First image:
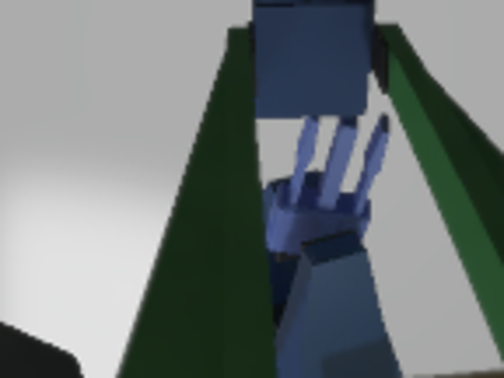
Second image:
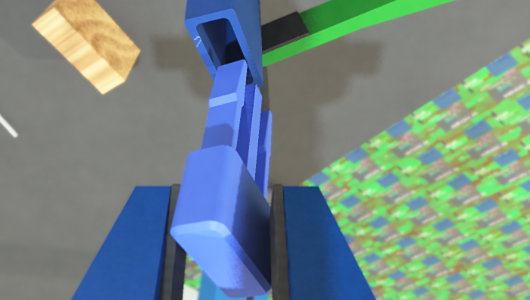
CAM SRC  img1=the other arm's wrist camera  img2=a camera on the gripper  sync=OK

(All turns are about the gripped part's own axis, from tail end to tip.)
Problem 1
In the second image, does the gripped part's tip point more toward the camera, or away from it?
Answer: Away
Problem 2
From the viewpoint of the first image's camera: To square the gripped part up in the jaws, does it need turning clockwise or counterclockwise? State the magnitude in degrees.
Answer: 23 deg counterclockwise
